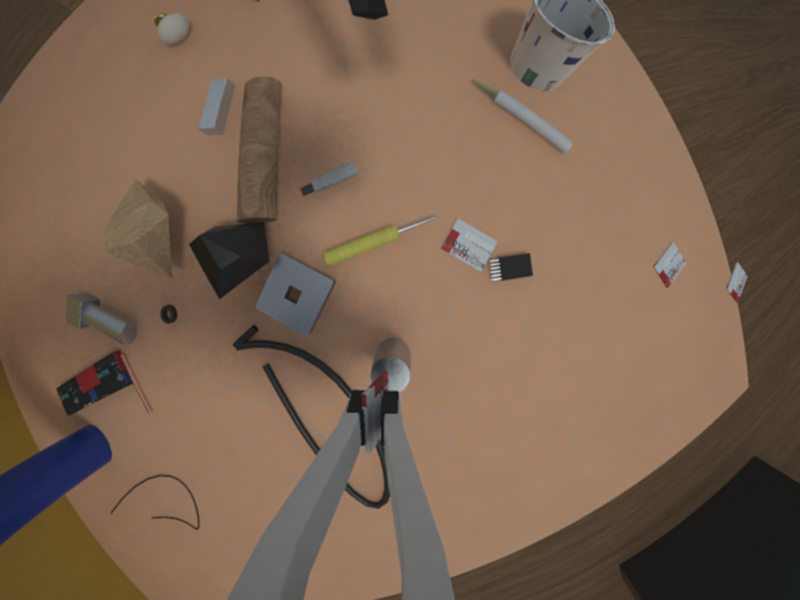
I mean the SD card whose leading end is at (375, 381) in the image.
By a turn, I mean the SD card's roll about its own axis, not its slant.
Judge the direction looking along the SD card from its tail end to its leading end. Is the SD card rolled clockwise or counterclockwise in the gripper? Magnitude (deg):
Counterclockwise, 19°
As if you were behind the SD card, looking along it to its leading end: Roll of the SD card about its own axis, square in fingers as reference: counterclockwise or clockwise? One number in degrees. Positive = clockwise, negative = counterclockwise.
-19
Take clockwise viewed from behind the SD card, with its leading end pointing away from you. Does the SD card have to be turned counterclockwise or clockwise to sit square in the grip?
Clockwise
